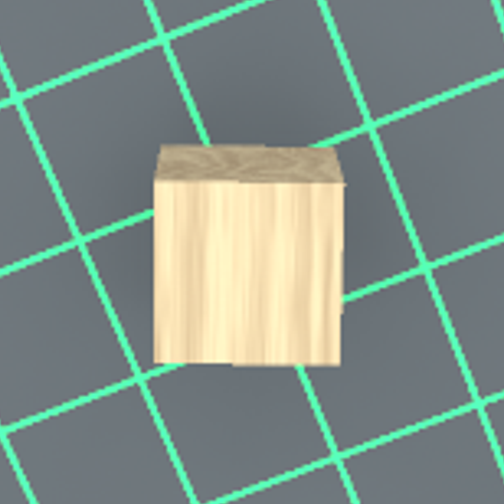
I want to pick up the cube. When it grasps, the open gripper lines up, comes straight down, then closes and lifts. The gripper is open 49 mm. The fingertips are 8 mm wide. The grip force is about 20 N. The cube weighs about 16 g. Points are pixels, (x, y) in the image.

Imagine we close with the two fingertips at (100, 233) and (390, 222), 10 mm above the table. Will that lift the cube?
Yes.
